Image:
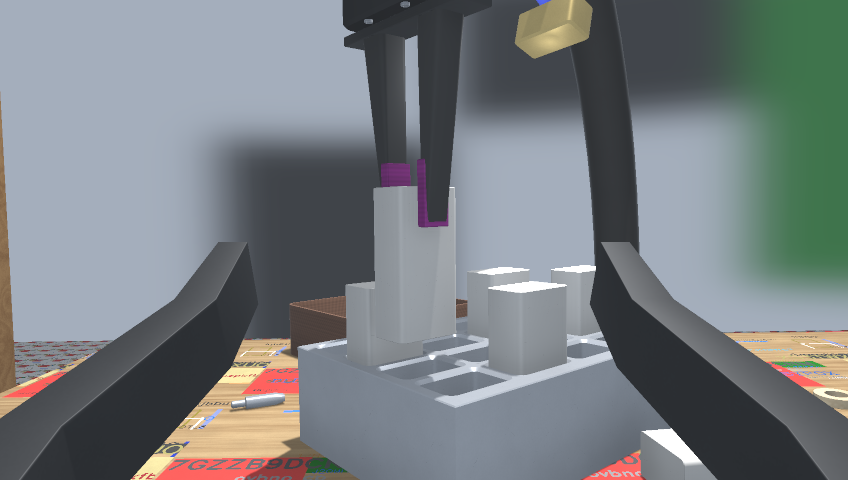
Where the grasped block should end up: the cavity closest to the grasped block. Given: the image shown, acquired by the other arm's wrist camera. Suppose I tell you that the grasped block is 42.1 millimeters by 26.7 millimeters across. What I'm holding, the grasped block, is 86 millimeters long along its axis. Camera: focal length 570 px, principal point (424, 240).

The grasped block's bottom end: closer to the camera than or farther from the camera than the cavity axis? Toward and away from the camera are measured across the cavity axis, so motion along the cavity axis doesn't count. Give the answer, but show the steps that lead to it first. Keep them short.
Tip at (416, 335), cavity at (421, 366)
Gap along the axis ≈ 17.3 mm
Pushed straight in, it lands at (416, 364)
Its miss has a component of 1.9 px farther from the camera
Scale that way ≈ 0.47 px/mm
Offset = 1.9 / 0.47 = 4.0 mm
So: Farther
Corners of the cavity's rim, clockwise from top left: (376, 368), (434, 355), (465, 364), (406, 379)
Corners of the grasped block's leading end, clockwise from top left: (373, 337), (429, 327), (458, 333), (401, 344)
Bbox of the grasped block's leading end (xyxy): [373, 327, 458, 344]
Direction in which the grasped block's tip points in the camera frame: [0.01, 1.00, 0.05]
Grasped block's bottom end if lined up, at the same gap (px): (420, 336)
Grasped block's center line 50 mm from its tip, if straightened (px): (415, 249)
